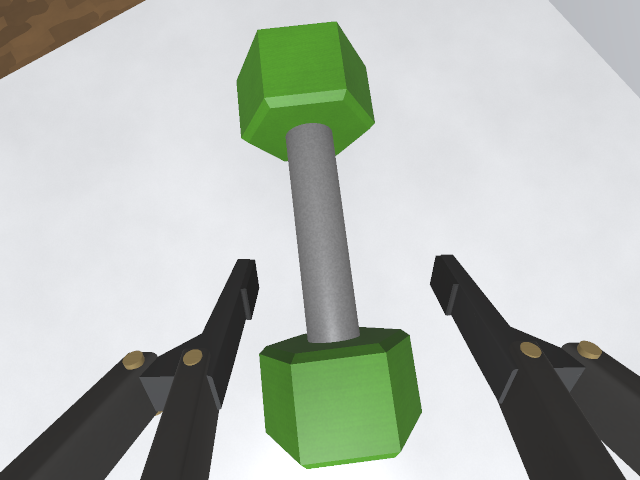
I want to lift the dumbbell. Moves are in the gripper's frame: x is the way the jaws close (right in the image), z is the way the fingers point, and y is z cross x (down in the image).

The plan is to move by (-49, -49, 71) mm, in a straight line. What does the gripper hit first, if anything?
The dumbbell
